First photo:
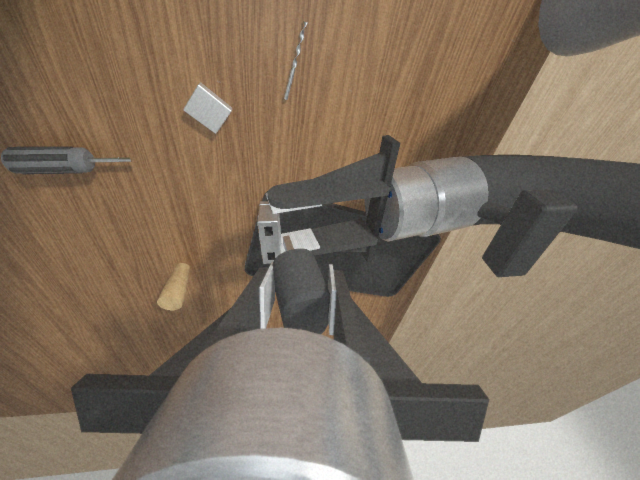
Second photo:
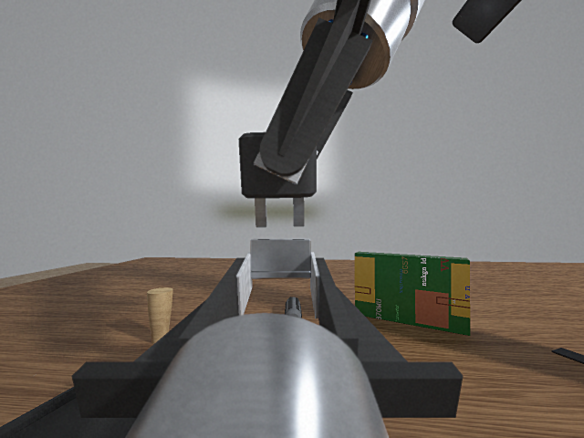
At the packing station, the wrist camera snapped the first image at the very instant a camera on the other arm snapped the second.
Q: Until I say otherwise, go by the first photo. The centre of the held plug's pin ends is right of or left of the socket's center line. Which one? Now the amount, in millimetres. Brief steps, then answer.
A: Tip at (286, 252), socket at (270, 244)
Gap along the axis ≈ 8.0 mm
Pushed straight in, it lands at (286, 243)
Its miss has a component of 16.5 px right
Scale that way ≈ 1.53 px/mm
Offset = 16.5 / 1.53 = 10.8 mm
Answer: Right, 10.8 mm
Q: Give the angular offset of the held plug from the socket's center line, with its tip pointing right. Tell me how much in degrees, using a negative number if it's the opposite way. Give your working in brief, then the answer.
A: Tip at (286, 252)
50 mm back along its center line: (307, 318)
If it were straight, that would be at (287, 320)
The difference has a component of 20.4 px right
At about 1.97 px/mm, that's 20.4 / 1.97 = 10.4 mm
Its back end leans asin(10.4 / 50) = 12° that way, so its tip points left
Answer: -12
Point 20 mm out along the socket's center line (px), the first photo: (268, 266)
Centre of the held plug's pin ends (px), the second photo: (280, 226)
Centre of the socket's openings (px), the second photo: (281, 239)
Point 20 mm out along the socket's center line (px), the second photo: (281, 207)
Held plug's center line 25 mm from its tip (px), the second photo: (279, 183)
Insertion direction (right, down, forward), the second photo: [0.00, 1.00, -0.02]
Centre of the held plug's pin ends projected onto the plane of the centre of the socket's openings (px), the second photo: (280, 240)
